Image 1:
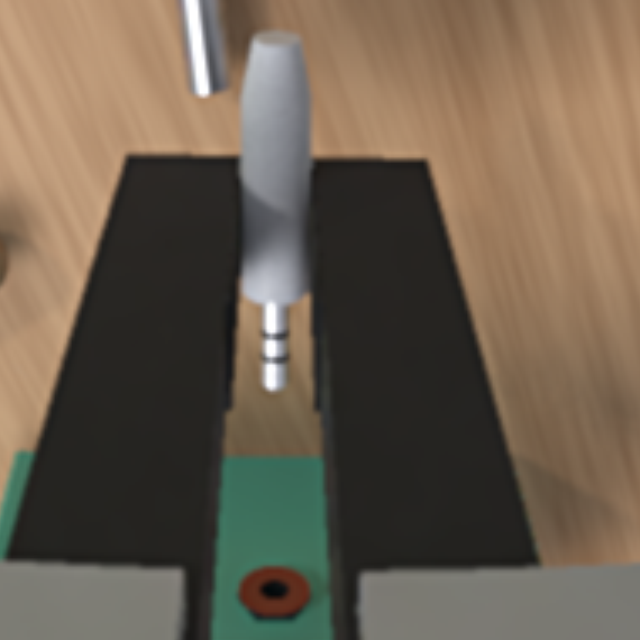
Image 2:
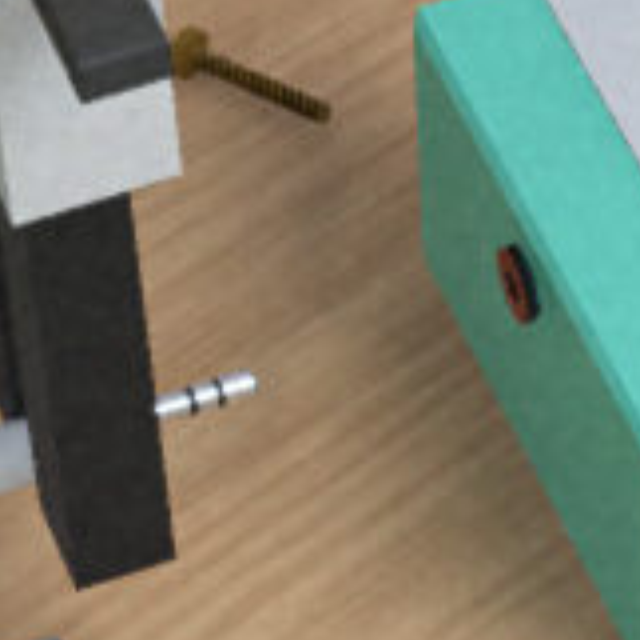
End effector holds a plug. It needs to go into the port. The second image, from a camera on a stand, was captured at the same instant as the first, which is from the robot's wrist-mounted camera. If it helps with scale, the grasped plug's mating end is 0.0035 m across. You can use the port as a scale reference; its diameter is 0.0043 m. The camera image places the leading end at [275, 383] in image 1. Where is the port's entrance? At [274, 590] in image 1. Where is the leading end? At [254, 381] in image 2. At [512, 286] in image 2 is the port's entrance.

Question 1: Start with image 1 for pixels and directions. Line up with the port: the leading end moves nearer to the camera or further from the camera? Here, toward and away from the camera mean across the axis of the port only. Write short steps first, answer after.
Image 1: leading end at [275, 383], port at [274, 590]
Image 2: leading end at [254, 381], port at [512, 286]
Let g be the gap along the axis, d the offset away from image 1's camera, and s the offset to the right in image 1
s ≈ -0.2 mm
In image 1 it looks 25.8 mm out along the axis: 0.72 g + 0.7 d = 25.8
In image 2 it looks 33.0 mm out along the axis: 0.97 g + 0.18 d + 0.15 s = 33.0
Solving: g = 33.6 mm, d = 2.3 mm
Final answer: nearer

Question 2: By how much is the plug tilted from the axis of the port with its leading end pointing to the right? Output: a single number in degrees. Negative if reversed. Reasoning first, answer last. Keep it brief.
Leading end at [275, 383]
30 mm back along its center line: [275, 166]
If it were straight, that would be at [278, 165]
The difference has a component of 2.4 px to the left
At about 8.79 px/mm, that's 2.4 / 8.79 = 0.3 mm
Its back end leans asin(0.3 / 30) = 1° that way, so its leading end points to the right
Final answer: 1
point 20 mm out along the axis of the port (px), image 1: [275, 480]
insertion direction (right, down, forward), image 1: [-0.04, 0.92, 0.38]
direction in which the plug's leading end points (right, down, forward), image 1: [-0.03, 0.92, 0.40]
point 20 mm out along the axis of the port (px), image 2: [358, 333]
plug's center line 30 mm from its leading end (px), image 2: [16, 454]
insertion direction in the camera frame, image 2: [0.91, -0.26, 0.32]
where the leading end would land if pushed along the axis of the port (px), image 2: [513, 302]
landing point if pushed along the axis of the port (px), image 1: [273, 577]

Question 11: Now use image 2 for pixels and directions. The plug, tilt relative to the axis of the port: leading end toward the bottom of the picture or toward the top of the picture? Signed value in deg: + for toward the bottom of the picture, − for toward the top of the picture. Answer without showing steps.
0
